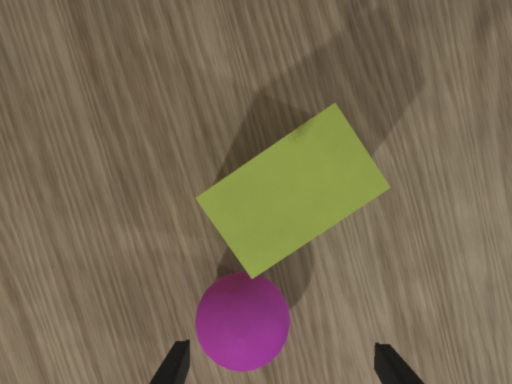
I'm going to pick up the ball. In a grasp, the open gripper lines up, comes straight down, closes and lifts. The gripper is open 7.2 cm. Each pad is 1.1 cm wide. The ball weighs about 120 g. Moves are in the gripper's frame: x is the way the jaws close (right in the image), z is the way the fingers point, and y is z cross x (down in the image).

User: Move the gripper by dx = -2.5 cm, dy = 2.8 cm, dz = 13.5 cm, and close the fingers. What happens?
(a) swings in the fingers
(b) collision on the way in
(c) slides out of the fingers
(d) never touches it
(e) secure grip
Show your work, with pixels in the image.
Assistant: Open fingertips: [187, 295] and [284, 296]
Their height above the table: 4.7 cm
Way in: clear.
The fingers overlap it by 2.1 cm from their tips.
They meet a corner or a slope.
That's too steep for friction to hold.
Answer: c

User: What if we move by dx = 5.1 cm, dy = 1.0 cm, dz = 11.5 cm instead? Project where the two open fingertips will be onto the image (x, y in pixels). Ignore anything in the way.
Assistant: [293, 283] and [399, 284]

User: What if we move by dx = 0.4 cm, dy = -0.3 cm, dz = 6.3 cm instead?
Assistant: [217, 288] and [348, 290]

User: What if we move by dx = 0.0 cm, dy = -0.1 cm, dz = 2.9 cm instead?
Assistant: [201, 318] and [356, 320]

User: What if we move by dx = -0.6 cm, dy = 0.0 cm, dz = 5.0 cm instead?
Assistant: [195, 303] and [334, 305]

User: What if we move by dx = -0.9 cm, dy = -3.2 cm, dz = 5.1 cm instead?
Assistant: [190, 241] and [330, 243]

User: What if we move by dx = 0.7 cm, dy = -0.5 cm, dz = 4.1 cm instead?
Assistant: [219, 301] and [365, 303]

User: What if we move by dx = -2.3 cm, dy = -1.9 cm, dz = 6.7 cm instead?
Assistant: [169, 259] and [299, 261]

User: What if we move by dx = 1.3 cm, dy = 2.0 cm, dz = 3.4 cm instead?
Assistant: [230, 356] and [379, 358]
